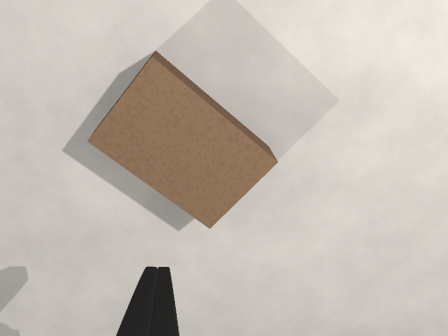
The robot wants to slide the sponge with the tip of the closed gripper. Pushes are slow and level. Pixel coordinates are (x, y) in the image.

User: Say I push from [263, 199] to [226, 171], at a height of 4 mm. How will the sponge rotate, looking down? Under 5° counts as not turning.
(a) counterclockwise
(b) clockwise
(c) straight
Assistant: c
